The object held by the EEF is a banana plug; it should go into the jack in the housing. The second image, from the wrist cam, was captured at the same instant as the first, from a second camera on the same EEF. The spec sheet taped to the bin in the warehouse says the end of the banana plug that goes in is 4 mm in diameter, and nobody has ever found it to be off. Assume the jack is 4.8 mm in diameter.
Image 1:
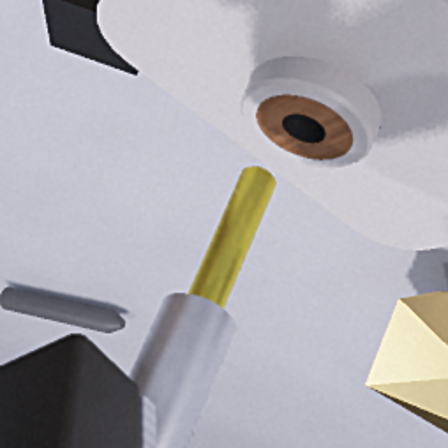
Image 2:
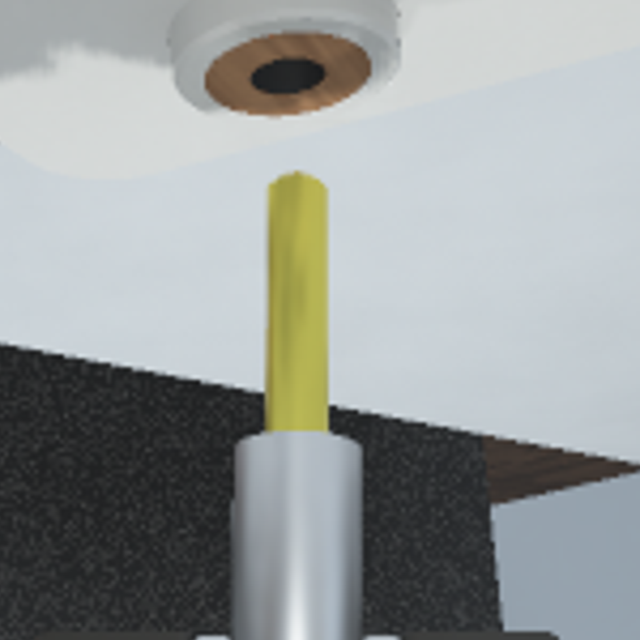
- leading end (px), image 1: (260, 174)
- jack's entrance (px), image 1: (303, 128)
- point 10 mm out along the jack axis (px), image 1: (269, 210)
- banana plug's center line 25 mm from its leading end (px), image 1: (172, 376)
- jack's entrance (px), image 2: (288, 76)
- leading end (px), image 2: (297, 182)
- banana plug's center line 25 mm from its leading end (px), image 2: (297, 559)
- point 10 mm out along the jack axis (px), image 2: (303, 230)
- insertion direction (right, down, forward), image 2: [-0.09, -0.99, 0.08]
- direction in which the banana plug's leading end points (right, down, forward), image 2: [0.00, -0.99, 0.16]
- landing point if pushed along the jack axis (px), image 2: (289, 100)
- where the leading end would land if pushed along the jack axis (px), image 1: (279, 131)

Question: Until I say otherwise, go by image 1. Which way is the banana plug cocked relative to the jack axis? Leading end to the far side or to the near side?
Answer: far side

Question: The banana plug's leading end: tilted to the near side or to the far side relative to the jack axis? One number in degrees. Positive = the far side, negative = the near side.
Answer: 7

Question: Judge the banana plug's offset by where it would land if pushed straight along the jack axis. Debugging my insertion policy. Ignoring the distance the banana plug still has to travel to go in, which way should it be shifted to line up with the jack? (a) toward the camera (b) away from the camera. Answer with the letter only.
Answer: a

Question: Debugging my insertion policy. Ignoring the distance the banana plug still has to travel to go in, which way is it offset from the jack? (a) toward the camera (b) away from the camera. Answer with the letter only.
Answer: b

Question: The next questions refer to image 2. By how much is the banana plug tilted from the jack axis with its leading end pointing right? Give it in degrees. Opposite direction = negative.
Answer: 5

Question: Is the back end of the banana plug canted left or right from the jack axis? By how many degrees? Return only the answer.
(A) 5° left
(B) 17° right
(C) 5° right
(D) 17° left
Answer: A
